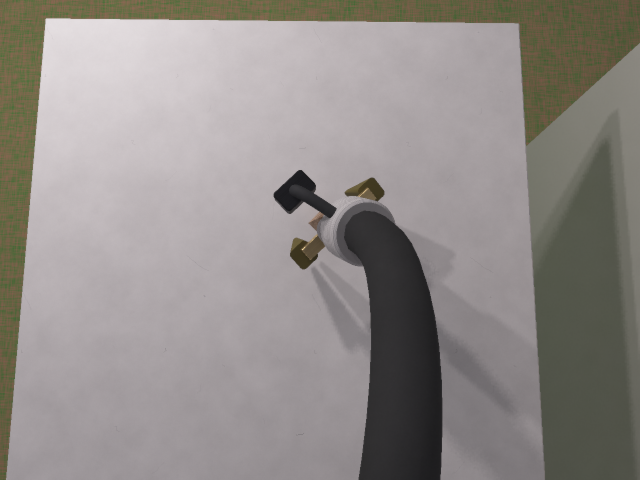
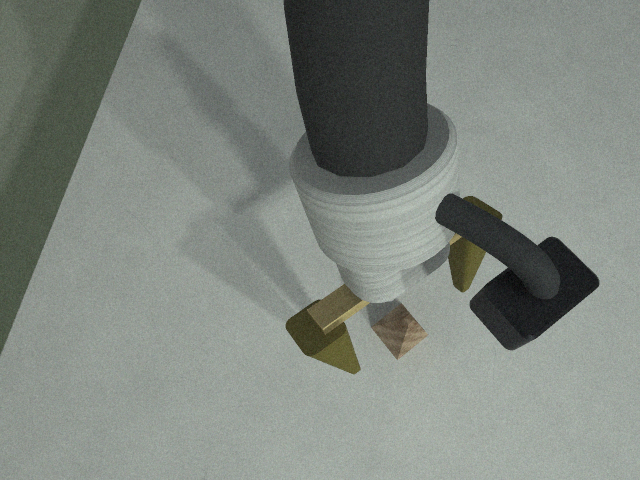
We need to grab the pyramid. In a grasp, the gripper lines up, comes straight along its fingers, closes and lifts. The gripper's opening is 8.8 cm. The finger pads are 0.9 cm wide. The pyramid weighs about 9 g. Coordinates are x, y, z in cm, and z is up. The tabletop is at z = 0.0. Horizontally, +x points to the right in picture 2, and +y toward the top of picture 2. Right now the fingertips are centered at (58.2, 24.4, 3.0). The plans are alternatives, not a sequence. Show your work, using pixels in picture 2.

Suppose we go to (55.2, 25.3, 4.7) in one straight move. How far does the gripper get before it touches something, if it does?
Path of the gripper's tip: (408, 325) to (365, 305)
Height above the table: 3.0 cm to 4.7 cm
Nothing is in the way.
Answer: All the way

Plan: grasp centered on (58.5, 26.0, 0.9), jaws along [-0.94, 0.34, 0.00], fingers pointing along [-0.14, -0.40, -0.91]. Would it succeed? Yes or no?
Open fingertips: (349, 290) and (465, 329)
Their height above the table: 0.9 cm
Way in: clear.
The fingers overlap it by 0.7 cm from their tips.
They meet a corner or a slope.
That's too steep for friction to hold.
Answer: No

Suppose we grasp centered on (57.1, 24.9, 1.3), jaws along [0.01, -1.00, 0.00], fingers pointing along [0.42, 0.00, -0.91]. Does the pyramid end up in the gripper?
Open fingertips: (384, 265) and (392, 387)
Their height above the table: 1.3 cm
Way in: clear.
The fingers overlap it by 1.1 cm from their tips.
They meet a corner or a slope.
That's too steep for friction to hold.
Answer: No
